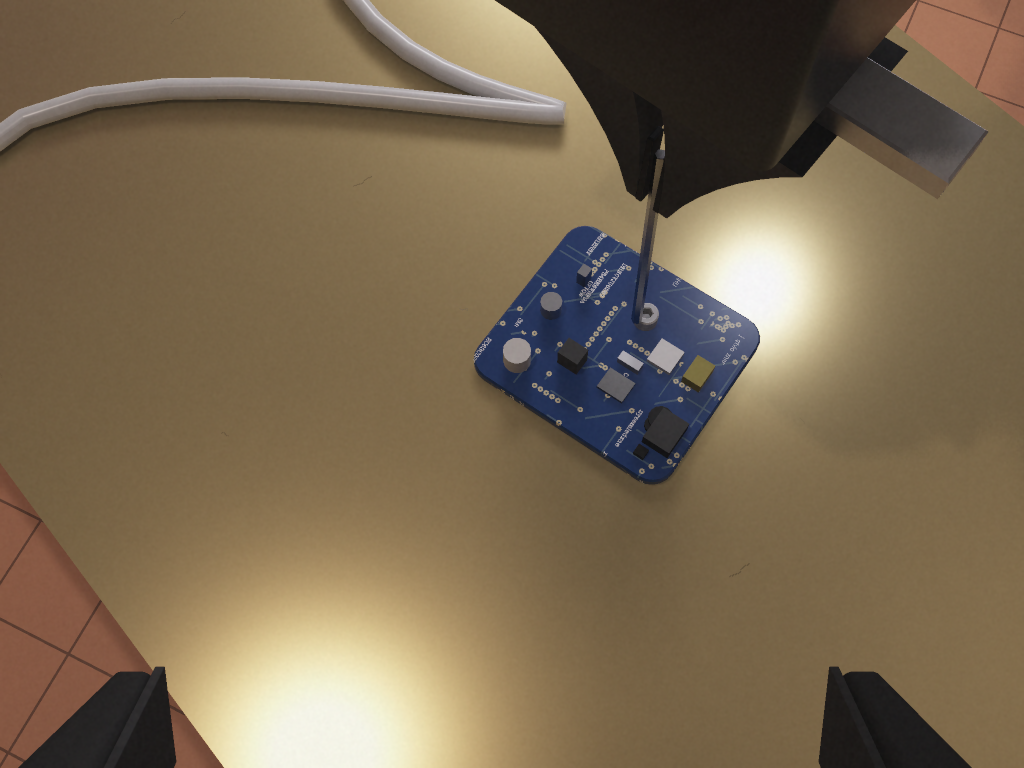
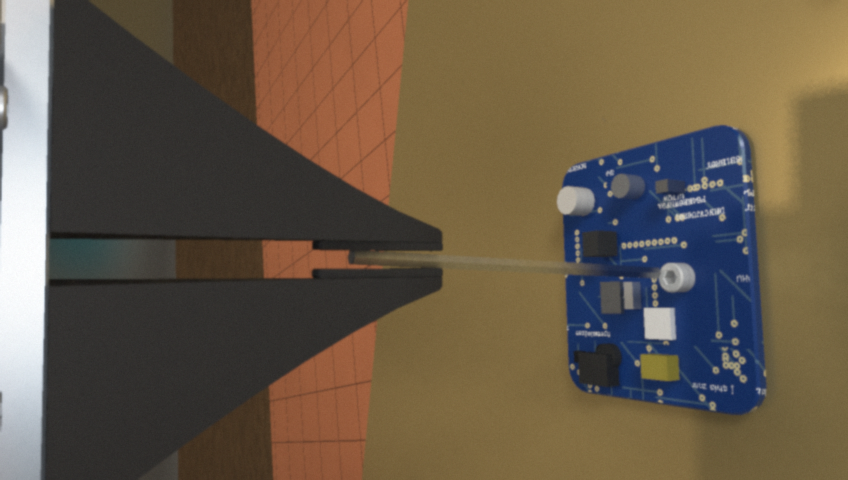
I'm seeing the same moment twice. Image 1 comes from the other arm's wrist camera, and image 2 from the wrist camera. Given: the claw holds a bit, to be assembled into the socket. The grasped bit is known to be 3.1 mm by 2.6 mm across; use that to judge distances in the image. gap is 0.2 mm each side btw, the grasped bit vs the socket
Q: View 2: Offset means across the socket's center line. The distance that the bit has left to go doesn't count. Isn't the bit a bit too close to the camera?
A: No

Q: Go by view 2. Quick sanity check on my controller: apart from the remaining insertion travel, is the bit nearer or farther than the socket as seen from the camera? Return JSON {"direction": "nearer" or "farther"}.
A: {"direction": "farther"}

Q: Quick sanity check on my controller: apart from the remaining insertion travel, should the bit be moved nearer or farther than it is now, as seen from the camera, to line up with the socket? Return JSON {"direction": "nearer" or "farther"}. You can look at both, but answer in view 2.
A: {"direction": "nearer"}

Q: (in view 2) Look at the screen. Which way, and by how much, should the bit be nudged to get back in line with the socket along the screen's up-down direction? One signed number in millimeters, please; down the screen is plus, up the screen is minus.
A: +1.0 mm
